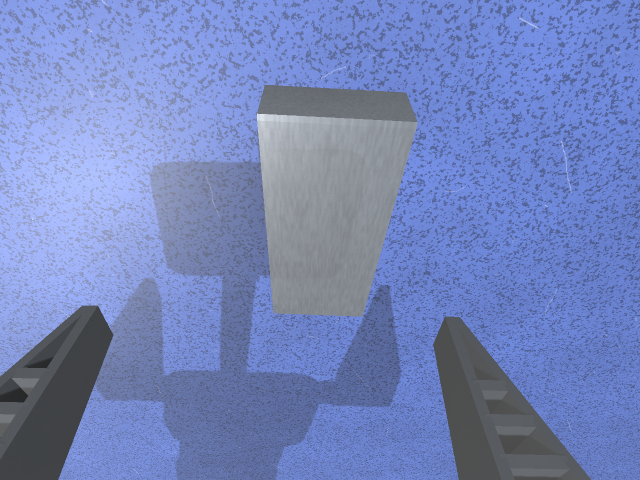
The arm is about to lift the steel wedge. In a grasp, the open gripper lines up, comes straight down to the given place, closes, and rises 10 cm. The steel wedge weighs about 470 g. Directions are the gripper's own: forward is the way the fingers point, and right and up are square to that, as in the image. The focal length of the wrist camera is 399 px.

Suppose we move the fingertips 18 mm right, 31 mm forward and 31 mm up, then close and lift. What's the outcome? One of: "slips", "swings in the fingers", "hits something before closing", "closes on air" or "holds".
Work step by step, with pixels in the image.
Open fingertips: (172, 180) and (497, 193)
Their height above the table: 21 mm
Way in: clear.
Between the pads: nothing. They close 3 mm short of it.
Answer: closes on air

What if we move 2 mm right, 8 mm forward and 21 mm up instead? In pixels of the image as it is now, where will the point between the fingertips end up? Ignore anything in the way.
(282, 258)

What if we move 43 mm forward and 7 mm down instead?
(284, 247)

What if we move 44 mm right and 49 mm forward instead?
(395, 227)

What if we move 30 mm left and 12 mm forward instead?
(186, 291)

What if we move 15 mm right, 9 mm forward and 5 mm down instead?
(320, 312)

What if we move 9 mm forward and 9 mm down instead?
(277, 318)

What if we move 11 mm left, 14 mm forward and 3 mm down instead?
(244, 296)
